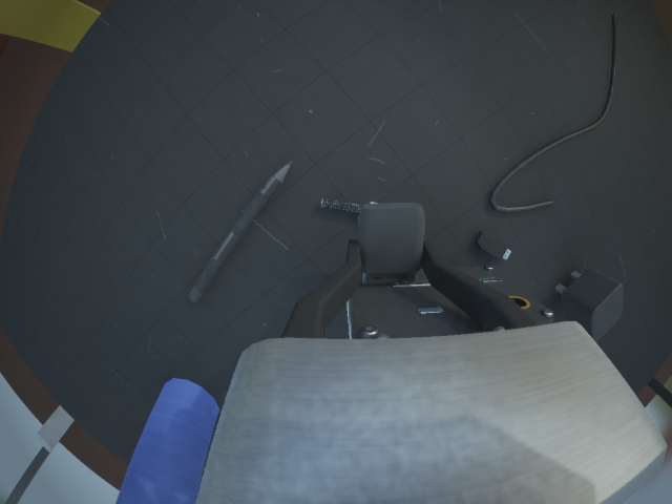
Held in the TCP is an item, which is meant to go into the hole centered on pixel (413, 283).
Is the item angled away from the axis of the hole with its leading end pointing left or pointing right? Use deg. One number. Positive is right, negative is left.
0
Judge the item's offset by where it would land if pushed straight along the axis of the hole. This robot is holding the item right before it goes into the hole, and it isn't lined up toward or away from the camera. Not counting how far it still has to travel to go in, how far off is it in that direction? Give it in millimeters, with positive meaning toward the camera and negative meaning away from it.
+5.0 mm
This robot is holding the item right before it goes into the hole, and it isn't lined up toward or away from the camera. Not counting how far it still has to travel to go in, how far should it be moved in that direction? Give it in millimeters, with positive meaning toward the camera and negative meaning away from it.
-5.0 mm
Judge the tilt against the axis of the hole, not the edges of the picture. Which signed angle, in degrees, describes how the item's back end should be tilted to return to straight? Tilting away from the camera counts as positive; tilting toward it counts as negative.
+10°
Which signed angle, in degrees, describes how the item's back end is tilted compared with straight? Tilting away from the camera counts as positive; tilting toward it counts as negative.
-10°
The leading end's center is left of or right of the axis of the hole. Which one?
left
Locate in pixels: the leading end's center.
[389, 280]
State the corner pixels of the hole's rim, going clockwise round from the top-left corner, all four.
[386, 282], [437, 280], [440, 284], [388, 287]
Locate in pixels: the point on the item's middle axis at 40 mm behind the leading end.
[392, 213]
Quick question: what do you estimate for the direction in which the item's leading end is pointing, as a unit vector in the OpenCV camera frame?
[0.03, 0.89, 0.45]
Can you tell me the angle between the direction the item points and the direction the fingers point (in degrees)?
90 deg
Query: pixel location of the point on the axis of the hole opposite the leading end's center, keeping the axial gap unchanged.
[414, 278]
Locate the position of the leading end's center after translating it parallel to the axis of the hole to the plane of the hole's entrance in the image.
[389, 285]
